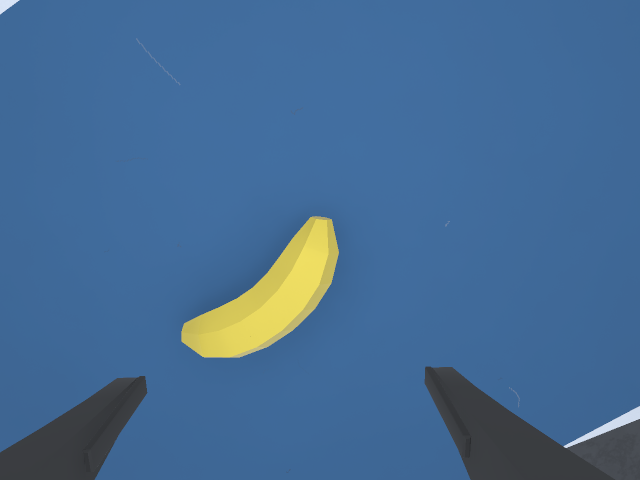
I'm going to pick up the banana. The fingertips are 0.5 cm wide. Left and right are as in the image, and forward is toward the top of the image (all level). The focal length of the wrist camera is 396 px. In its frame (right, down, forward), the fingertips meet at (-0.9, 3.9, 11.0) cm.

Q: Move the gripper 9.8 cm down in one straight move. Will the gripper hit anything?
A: No.

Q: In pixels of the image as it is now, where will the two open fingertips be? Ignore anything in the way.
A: (222, 277) and (370, 273)

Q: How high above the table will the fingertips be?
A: 2.5 cm
